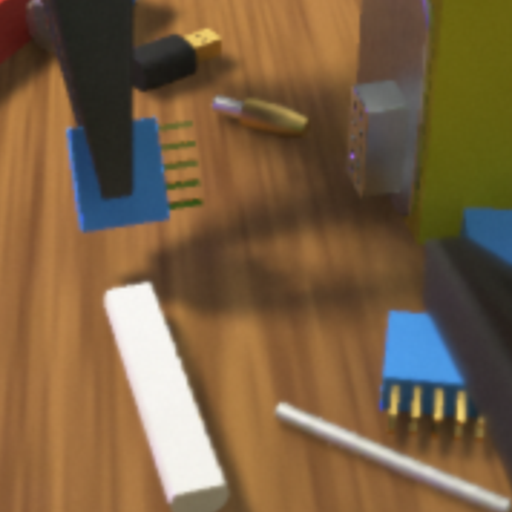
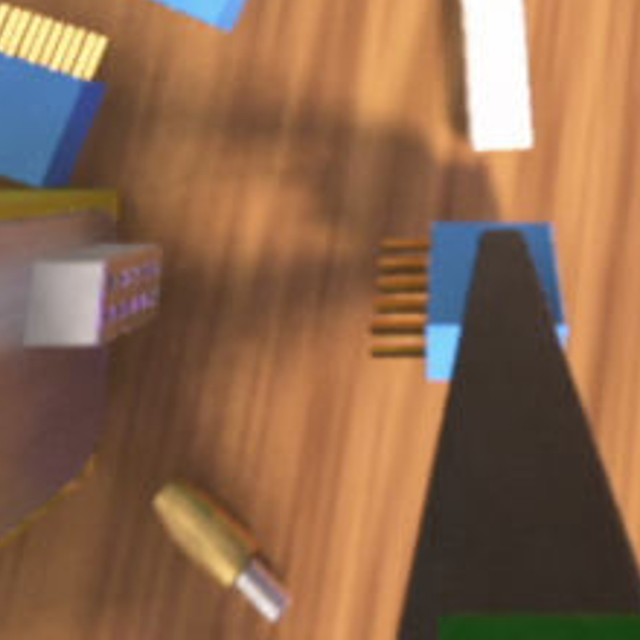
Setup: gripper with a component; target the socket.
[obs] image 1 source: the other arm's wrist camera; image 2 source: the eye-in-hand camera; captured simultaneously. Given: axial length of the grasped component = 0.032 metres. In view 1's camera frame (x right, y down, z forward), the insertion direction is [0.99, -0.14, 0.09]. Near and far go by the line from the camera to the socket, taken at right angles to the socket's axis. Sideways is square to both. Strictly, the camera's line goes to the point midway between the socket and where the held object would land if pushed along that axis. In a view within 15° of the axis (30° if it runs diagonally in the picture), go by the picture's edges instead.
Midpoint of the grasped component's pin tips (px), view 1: (195, 162)
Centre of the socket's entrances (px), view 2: (133, 290)
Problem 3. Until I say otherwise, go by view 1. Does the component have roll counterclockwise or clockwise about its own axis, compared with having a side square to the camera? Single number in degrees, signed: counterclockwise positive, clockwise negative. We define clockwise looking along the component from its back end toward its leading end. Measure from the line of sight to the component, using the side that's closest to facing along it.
-3
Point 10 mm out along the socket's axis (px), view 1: (320, 147)
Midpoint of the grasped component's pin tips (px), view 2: (377, 295)
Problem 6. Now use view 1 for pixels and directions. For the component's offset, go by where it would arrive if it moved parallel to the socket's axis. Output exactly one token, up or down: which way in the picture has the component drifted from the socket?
up
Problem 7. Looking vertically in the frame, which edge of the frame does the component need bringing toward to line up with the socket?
The bottom edge
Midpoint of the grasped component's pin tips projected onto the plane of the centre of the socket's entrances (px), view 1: (355, 138)
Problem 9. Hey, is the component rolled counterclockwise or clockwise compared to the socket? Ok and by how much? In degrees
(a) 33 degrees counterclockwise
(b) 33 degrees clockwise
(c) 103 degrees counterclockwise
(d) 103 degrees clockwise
a
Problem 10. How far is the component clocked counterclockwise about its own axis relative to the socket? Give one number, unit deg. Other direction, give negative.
33
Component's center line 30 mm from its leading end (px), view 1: (81, 179)
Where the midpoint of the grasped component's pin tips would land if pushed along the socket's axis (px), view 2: (131, 295)
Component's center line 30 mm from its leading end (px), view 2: (545, 295)
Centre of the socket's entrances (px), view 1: (356, 142)
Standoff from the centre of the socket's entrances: 43.7 mm
